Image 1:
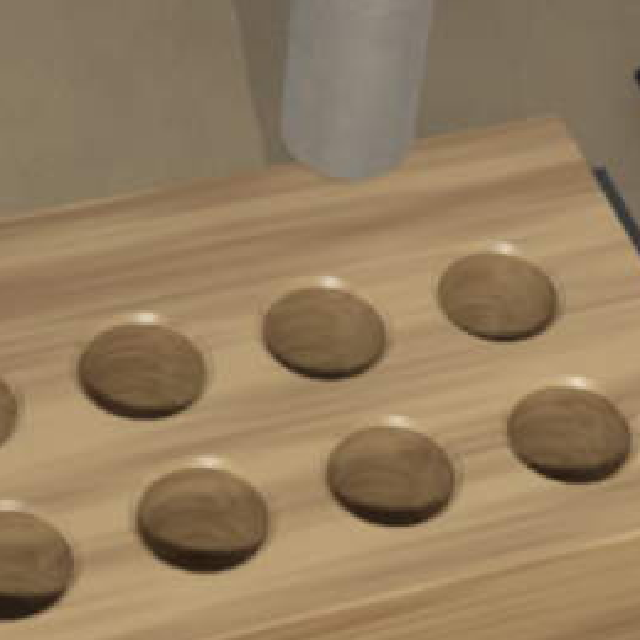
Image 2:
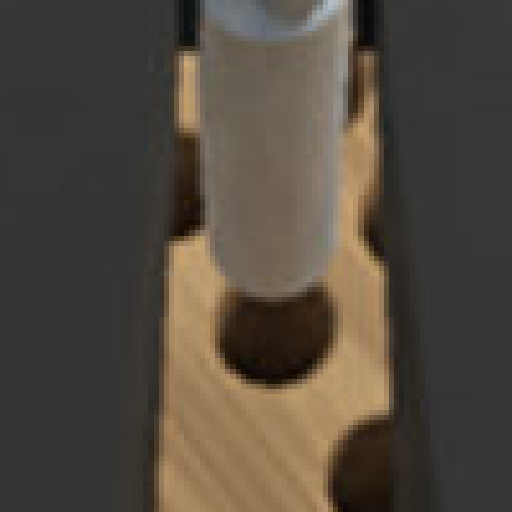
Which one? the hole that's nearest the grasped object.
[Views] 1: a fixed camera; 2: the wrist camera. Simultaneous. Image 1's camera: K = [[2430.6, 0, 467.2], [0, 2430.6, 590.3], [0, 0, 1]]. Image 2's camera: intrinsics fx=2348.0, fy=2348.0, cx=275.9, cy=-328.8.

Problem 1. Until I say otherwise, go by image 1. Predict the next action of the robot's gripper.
It's lined up and straight, so guide it straight in.
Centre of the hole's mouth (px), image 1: [325, 327]
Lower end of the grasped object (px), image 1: [345, 141]
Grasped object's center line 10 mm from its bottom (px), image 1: [355, 58]
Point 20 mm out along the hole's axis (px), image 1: [342, 182]
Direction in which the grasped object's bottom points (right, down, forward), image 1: [-0.13, 0.58, 0.80]
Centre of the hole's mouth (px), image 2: [272, 324]
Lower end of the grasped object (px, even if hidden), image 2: [272, 239]
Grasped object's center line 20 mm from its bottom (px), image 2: [271, 156]
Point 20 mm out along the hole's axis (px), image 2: [272, 256]
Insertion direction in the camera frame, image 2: [0.00, 0.55, 0.83]
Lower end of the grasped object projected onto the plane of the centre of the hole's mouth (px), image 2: [272, 326]
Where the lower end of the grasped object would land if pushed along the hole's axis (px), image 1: [323, 327]
